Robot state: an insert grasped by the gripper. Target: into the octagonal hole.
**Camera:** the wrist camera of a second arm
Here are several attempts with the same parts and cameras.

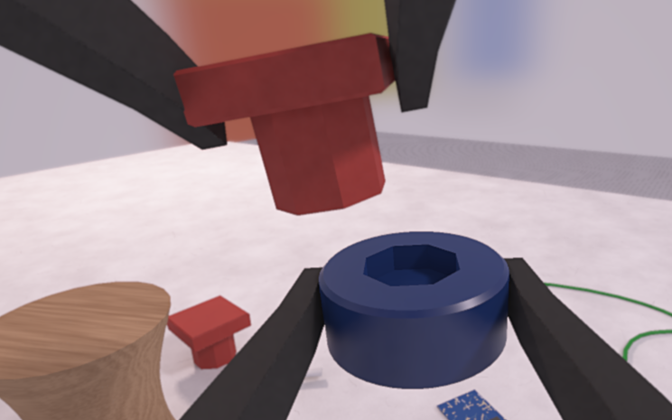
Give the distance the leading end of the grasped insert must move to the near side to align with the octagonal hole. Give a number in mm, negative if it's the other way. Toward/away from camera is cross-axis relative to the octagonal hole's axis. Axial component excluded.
-8.9
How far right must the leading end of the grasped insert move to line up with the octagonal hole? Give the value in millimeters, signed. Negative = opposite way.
23.5
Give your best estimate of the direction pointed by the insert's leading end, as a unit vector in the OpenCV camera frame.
[0.18, 0.92, 0.34]
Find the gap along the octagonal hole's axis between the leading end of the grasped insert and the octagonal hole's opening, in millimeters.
29.3 mm

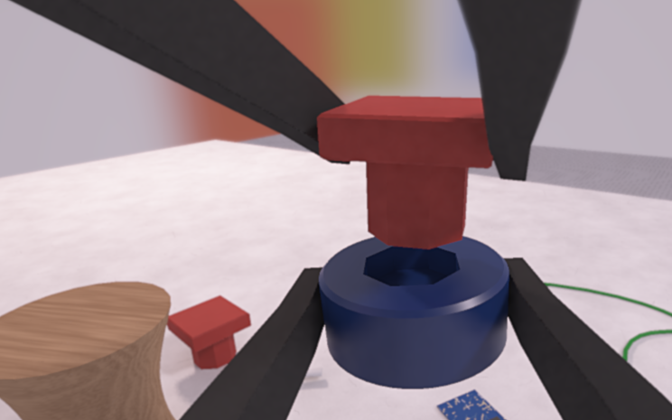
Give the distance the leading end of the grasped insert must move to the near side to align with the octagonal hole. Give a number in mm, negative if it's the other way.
3.4
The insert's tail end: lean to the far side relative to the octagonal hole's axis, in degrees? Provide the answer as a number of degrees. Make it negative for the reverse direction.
-1
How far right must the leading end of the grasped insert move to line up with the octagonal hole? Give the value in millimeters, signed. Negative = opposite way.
-2.8
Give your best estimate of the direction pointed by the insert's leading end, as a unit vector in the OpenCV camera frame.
[0.00, 0.93, 0.37]
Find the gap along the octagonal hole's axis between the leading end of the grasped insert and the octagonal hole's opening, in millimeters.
11.5 mm

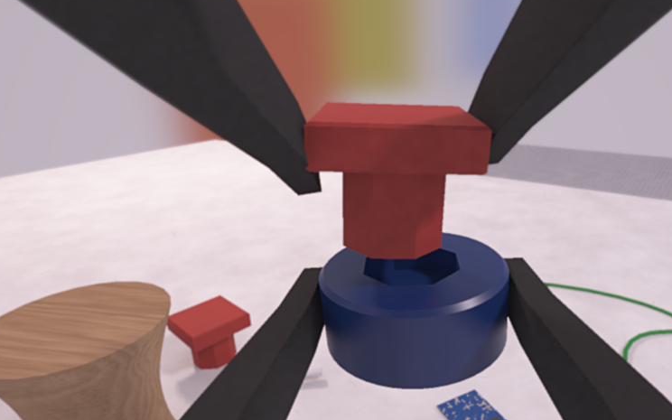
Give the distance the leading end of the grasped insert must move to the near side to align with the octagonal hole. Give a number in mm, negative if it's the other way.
-1.2
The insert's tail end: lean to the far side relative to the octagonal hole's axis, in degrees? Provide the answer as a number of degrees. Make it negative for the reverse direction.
0
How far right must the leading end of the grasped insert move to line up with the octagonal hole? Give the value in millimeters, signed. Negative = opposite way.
6.1
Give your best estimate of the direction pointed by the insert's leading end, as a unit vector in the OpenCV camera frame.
[-0.03, 0.94, 0.35]
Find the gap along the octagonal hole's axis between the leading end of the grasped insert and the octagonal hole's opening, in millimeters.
10.2 mm

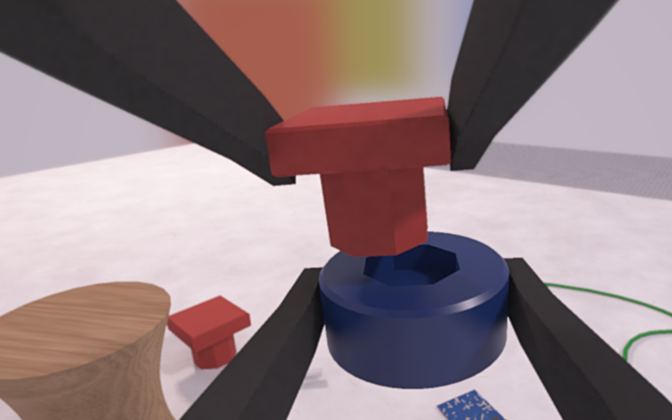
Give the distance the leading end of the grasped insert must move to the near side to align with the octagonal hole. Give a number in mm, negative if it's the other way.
-0.4
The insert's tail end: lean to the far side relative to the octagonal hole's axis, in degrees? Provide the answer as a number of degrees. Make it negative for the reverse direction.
0
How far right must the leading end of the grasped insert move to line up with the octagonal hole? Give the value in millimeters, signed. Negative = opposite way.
9.8
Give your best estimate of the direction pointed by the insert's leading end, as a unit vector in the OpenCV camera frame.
[0.09, 0.93, 0.35]
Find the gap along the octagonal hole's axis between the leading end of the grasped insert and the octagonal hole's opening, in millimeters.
11.1 mm
